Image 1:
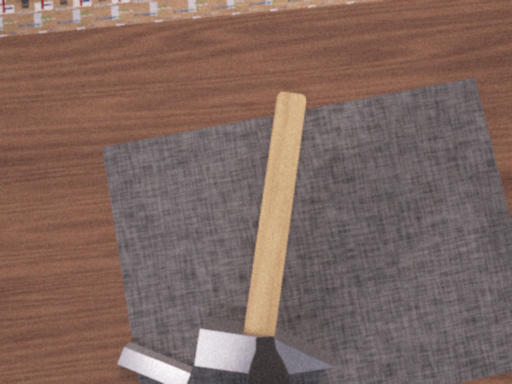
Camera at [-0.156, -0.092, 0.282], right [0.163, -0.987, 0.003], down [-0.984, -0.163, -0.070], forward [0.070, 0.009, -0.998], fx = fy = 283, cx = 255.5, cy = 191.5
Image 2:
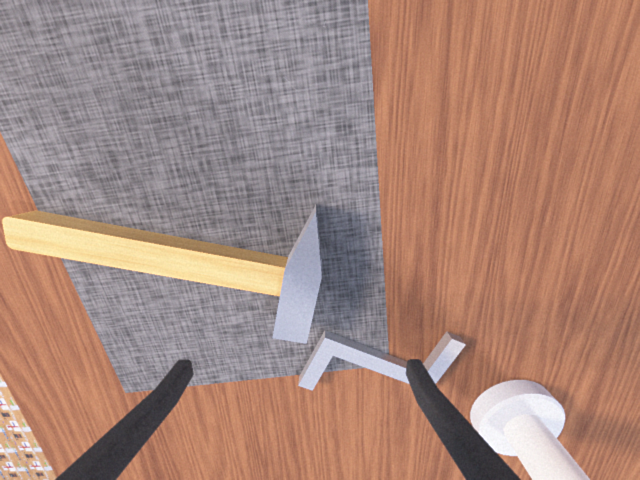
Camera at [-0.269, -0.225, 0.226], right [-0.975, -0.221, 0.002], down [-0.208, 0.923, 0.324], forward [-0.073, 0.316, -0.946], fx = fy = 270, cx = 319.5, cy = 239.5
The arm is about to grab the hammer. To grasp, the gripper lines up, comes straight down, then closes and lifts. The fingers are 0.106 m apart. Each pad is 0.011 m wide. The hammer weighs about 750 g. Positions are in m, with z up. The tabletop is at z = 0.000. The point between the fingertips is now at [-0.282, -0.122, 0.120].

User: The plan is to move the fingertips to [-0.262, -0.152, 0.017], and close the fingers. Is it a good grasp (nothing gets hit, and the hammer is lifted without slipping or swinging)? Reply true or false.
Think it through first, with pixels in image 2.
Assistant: Open fingertips: [226, 237] and [357, 237]
Their height above the table: 0.017 m
Way in: clear.
The fingers overlap it by 0.013 m from their tips.
Width at the pads: 0.016 m
Once gripped, the pads press on it about 15° from head-on.
Weight: about 750 g
Center of mass: [284, 281], 0.047 m horizontally from the middle of where it's gripped
That's more twist than the pads can resist.
Answer: false

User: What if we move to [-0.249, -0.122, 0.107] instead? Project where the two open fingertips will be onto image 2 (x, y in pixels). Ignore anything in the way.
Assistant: [140, 338] and [339, 337]
